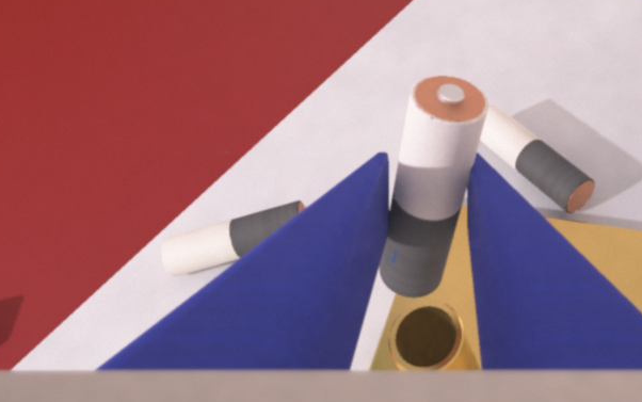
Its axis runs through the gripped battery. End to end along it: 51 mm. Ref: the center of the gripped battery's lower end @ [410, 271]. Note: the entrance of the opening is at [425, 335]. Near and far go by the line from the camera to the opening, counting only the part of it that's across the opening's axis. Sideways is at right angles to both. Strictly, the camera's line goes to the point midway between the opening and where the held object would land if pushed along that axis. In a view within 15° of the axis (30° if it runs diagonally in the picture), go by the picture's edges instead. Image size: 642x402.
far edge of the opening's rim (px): [413, 310]
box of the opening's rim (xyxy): [395, 306, 456, 367]
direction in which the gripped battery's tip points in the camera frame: [-0.17, 0.79, 0.59]
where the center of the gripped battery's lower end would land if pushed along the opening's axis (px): [429, 311]
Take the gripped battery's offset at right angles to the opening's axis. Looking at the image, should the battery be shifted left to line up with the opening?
Yes
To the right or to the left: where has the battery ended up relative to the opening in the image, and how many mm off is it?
To the right, 3.2 mm
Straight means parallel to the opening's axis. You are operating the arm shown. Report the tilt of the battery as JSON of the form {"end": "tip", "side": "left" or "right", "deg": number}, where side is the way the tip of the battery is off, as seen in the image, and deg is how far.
{"end": "tip", "side": "left", "deg": 23}
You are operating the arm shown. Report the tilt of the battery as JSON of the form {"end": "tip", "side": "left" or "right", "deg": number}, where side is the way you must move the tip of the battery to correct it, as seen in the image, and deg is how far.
{"end": "tip", "side": "right", "deg": 23}
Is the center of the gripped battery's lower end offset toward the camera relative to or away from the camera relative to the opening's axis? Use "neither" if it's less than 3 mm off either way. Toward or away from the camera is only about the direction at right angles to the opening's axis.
away
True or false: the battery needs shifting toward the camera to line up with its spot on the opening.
True
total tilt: 23°
